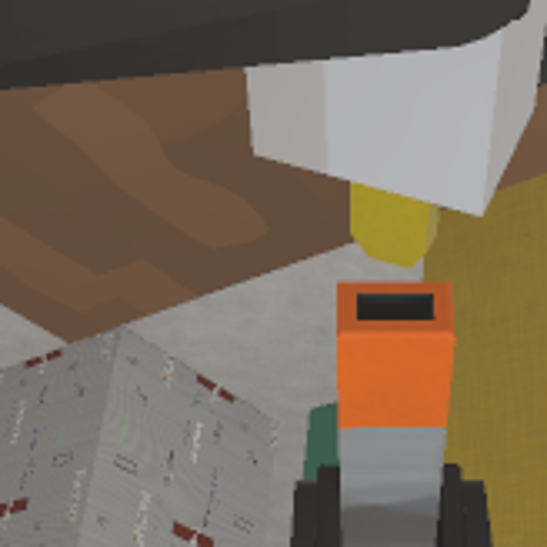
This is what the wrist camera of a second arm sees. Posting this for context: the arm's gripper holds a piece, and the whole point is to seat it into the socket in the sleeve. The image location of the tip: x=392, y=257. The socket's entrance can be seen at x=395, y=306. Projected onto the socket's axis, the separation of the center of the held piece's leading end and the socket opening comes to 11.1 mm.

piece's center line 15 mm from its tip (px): x=398, y=89
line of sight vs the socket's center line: 42°
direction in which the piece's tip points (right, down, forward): [-0.01, 0.64, 0.77]
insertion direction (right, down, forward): [-0.01, 0.64, 0.77]
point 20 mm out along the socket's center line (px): x=401, y=114
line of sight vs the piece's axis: 45°
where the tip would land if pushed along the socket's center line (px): x=389, y=354
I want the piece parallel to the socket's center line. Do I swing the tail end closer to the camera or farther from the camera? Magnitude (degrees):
0°
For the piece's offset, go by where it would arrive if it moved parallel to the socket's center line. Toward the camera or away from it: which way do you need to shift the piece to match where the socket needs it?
Away
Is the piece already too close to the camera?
Yes
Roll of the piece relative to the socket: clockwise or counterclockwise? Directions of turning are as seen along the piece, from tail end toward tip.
clockwise
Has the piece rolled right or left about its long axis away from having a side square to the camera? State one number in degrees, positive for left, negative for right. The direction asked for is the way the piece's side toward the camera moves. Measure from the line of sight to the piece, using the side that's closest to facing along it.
19
